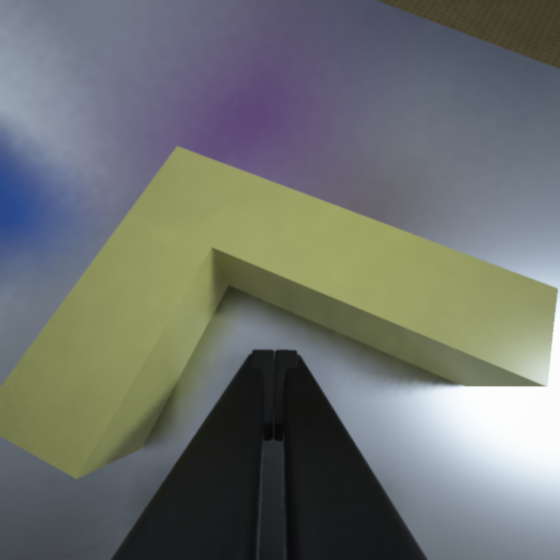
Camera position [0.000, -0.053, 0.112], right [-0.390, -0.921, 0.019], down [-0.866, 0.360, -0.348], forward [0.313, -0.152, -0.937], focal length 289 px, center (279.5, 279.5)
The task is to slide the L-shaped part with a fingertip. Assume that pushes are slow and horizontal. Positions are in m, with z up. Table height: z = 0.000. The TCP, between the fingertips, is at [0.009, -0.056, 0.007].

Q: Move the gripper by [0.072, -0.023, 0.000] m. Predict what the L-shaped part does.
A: It slides, and turns counterclockwise by about 20° (seen from above).
